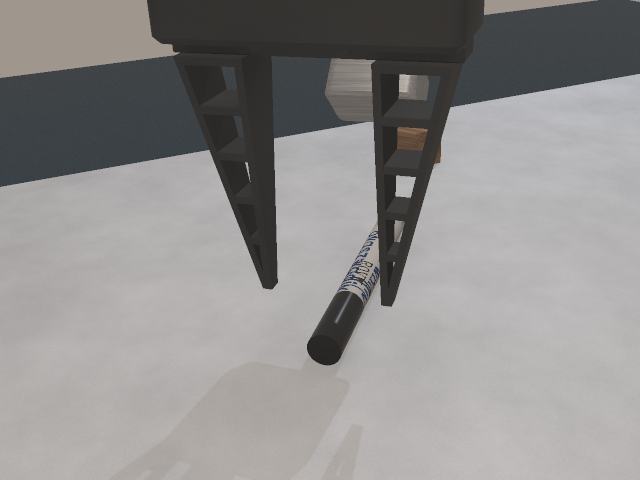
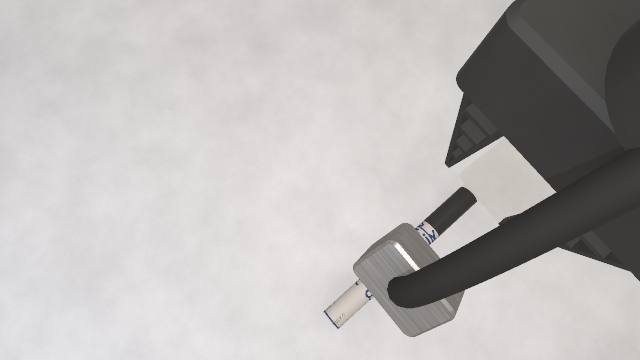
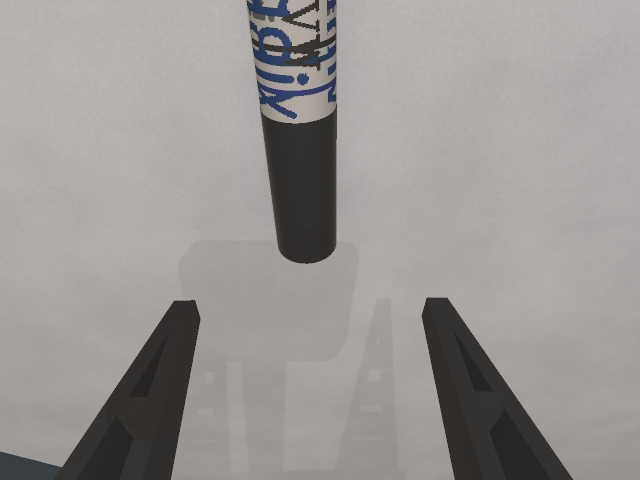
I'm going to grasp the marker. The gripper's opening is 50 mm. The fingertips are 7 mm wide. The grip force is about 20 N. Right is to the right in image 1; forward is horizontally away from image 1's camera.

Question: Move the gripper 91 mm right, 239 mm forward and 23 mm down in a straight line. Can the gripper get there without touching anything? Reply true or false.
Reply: false
